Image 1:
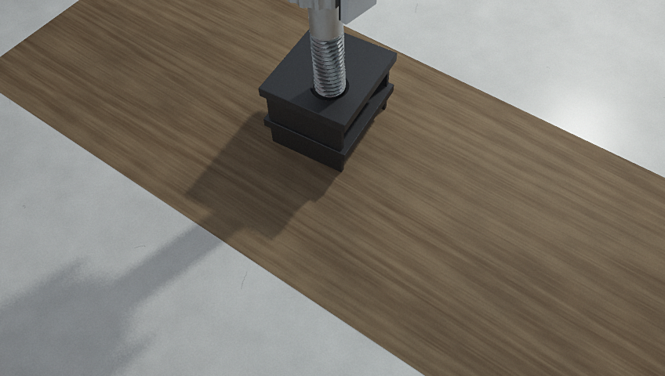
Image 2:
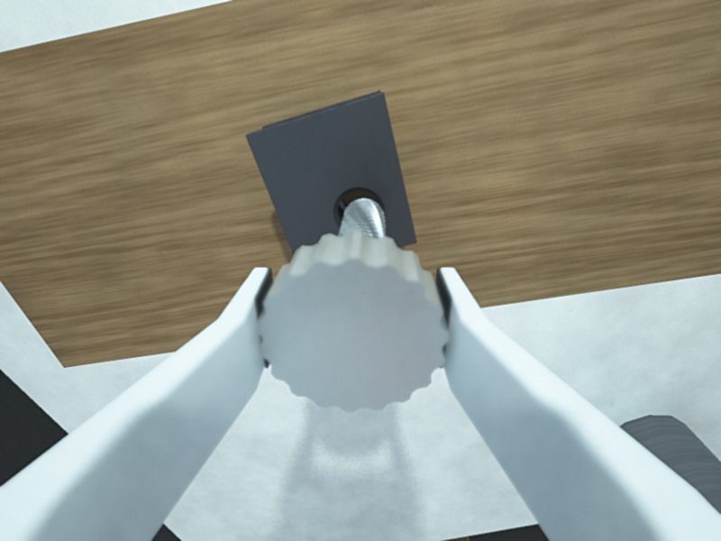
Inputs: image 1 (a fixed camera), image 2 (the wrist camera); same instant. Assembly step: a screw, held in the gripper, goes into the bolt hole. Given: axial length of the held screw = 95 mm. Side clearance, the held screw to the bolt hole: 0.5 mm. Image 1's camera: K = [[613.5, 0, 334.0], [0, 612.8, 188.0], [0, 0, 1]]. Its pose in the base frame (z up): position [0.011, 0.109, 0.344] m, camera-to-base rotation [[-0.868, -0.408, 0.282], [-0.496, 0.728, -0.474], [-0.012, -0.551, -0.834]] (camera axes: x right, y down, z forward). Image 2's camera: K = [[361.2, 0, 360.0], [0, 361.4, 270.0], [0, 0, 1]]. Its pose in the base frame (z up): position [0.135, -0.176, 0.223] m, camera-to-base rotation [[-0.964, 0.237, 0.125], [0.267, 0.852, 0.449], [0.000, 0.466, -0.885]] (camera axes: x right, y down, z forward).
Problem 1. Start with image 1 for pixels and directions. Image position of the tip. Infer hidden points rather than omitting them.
(330, 86)

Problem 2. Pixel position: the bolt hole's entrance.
(329, 85)

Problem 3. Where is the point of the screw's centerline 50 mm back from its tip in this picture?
(326, 23)

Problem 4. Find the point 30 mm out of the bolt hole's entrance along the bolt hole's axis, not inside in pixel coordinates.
(328, 51)

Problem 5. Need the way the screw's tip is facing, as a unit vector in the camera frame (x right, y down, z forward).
[0.04, 0.58, 0.82]

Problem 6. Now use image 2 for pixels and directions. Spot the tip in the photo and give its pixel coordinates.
(364, 217)

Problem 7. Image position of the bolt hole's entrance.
(359, 212)

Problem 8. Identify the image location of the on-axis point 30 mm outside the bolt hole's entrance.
(358, 236)

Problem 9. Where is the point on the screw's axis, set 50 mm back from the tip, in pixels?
(359, 264)

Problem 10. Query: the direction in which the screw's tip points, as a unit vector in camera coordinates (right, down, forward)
[0.04, -0.46, 0.88]

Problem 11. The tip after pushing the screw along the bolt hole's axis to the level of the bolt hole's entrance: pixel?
(363, 216)

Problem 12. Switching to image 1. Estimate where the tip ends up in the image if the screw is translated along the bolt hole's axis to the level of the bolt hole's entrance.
(330, 89)

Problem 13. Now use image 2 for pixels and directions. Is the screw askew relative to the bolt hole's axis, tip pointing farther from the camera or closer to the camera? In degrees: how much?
0°

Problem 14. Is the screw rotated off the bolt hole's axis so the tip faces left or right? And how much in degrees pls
right, 2°

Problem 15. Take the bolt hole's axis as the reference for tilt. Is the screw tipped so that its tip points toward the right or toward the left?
Its tip points toward the right.

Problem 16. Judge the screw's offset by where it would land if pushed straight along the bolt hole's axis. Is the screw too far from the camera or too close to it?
Too far from the camera, by 1.7 mm.

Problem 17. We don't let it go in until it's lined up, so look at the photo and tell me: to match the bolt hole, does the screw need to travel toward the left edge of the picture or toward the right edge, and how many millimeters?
Toward the left edge, 2.4 mm

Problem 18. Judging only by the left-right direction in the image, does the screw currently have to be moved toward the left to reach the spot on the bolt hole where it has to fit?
Yes
